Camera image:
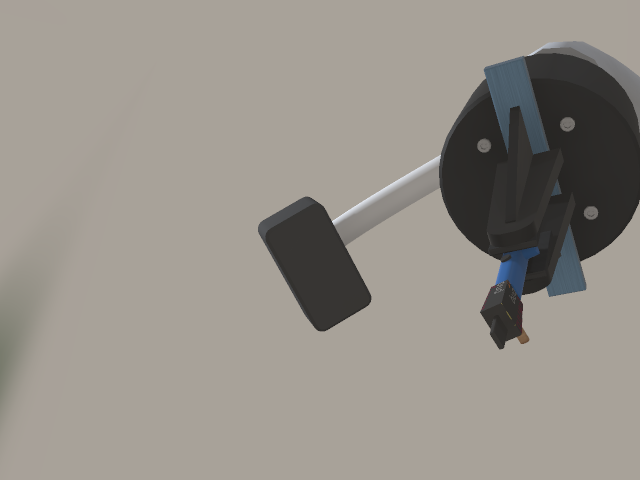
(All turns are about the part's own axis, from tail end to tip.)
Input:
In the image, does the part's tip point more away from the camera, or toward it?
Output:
toward
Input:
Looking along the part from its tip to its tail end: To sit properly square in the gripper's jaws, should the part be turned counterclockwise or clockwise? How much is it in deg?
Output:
clockwise, 14 degrees
